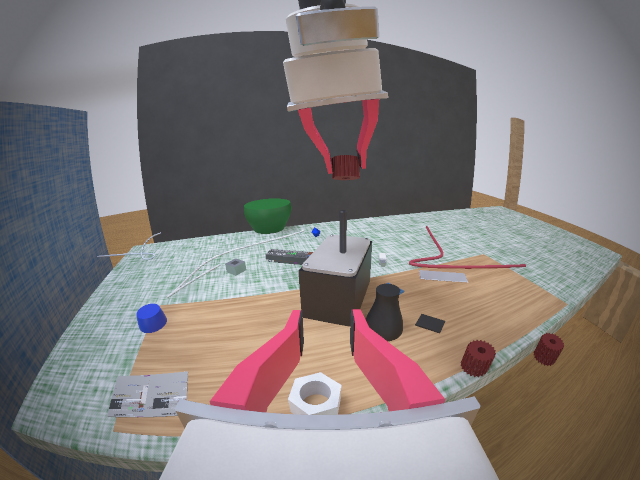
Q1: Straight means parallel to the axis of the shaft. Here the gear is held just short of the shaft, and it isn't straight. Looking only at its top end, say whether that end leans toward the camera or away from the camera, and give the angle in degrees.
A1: Away from the camera, 17°
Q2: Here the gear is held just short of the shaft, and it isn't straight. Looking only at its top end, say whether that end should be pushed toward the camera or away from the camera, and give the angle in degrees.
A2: Toward the camera, 17°
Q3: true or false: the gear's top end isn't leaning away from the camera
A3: false
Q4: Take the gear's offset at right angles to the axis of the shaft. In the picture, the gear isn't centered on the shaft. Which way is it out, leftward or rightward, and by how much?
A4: Rightward, 2.8 mm
